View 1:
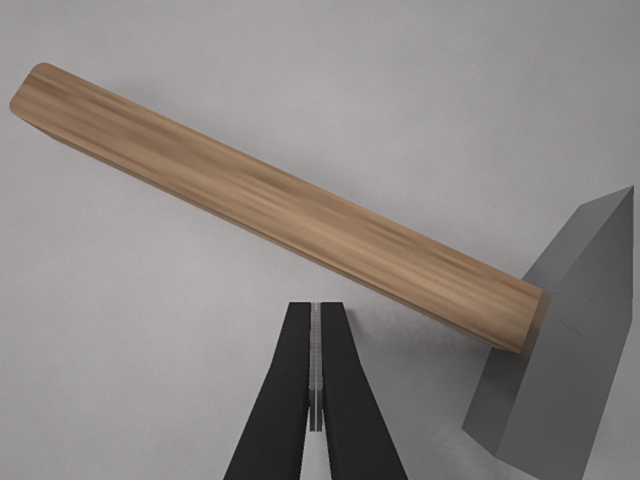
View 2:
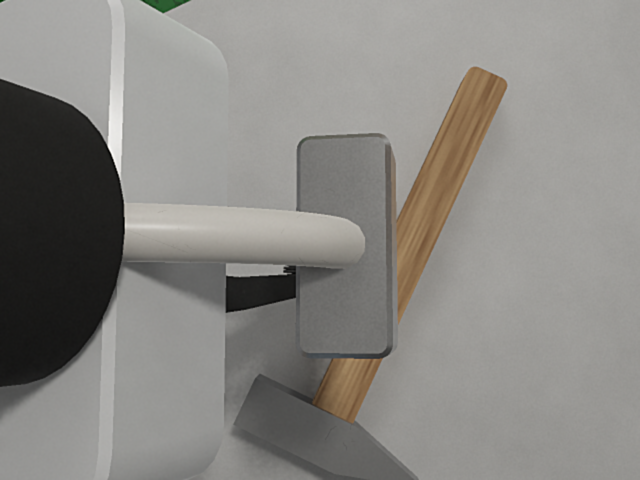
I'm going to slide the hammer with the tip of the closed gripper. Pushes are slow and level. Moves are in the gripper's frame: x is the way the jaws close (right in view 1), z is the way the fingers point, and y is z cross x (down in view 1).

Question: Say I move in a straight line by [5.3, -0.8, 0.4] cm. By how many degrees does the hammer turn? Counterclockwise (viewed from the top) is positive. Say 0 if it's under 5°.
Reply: -33
